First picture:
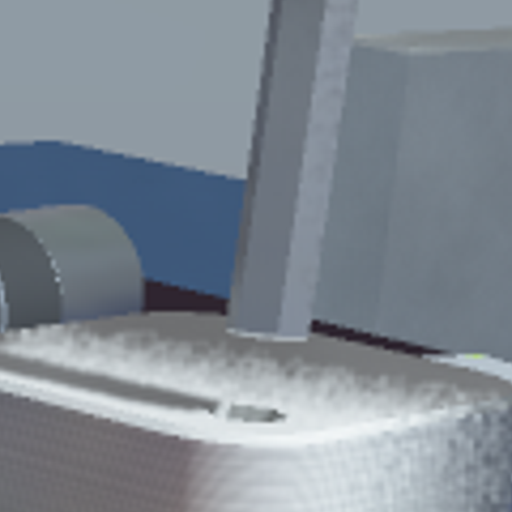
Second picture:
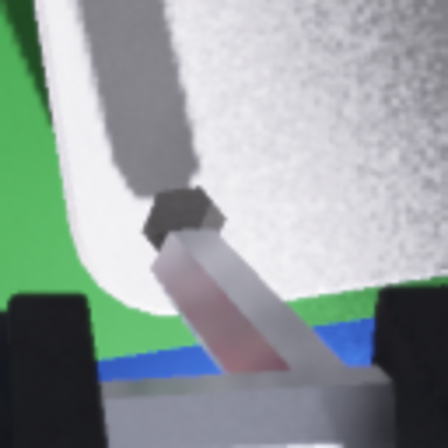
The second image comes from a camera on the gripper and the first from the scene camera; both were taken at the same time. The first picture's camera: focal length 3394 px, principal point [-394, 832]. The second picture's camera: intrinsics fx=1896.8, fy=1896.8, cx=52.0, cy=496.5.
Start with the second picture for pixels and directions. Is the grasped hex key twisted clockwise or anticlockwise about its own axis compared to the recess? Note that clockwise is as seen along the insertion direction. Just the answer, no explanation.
clockwise
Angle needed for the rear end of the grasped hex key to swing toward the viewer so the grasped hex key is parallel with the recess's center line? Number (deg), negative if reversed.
-2
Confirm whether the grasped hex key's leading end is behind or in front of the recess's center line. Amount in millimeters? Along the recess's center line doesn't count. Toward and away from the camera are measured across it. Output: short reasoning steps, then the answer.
The second picture: tip at [191, 265], recess at [183, 225]
The first picture: tip at [266, 337], recess at [245, 413]
Let g be the gap along the axis, d the offset away from the second picture's camera, and s the offset to the right in the second picture
s ≈ -0.5 mm
In the second picture it looks 3.9 mm out along the axis: 0.31 g + 0.95 d = 3.9
In the first picture it looks 7.7 mm out along the axis: 0.98 g - 0.1 d + 0.18 s = 7.7
Solving: g = 8.1 mm, d = 1.5 mm
So: behind, 1.5 mm
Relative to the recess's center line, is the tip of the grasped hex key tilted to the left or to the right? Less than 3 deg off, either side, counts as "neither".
left
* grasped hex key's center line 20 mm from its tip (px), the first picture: [295, 135]
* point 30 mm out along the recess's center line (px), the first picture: [280, 114]
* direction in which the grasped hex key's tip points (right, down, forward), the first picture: [-0.10, 0.97, 0.22]
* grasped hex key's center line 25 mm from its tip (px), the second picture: [251, 336]
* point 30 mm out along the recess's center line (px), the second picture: [215, 328]
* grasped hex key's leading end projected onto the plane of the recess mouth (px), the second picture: [183, 240]
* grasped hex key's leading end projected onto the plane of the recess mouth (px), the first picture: [256, 416]
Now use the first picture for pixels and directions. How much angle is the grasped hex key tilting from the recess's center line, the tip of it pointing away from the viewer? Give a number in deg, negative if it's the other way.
-8
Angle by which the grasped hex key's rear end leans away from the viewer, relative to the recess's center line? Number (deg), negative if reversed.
8
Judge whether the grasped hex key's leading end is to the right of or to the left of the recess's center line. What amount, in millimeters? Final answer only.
right, 1.1 mm
